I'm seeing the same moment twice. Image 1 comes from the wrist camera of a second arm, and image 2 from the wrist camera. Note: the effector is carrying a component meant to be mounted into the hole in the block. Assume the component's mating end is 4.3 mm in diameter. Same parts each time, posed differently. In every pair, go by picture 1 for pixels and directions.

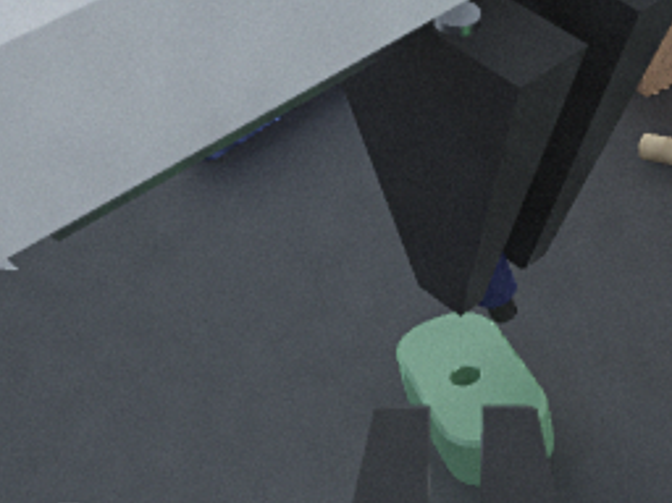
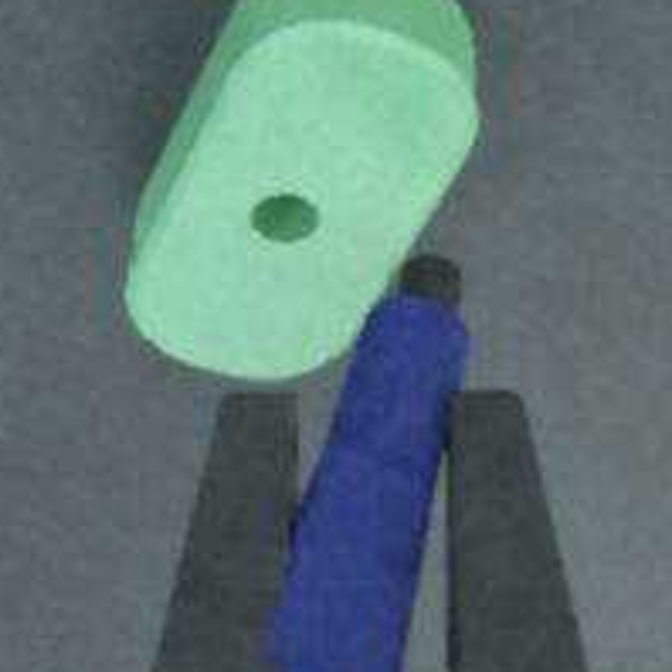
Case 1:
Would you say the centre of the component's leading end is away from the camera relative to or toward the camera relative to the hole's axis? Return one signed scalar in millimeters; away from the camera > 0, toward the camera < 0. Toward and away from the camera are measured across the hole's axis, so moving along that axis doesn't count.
6.1
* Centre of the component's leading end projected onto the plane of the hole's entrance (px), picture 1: [509, 340]

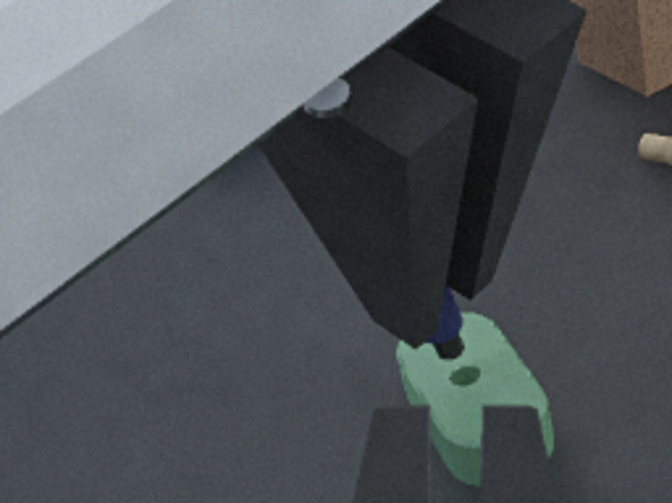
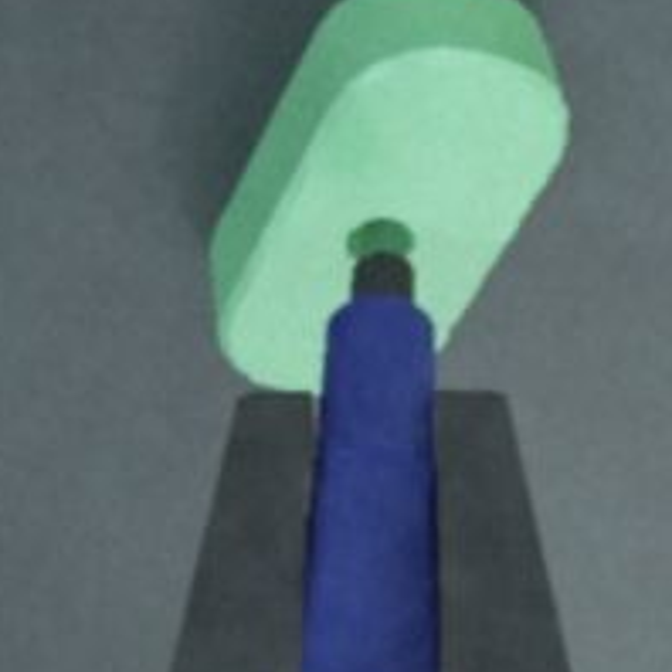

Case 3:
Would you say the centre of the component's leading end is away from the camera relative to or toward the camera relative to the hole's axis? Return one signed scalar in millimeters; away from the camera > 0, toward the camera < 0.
1.1
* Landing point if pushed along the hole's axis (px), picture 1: [456, 372]
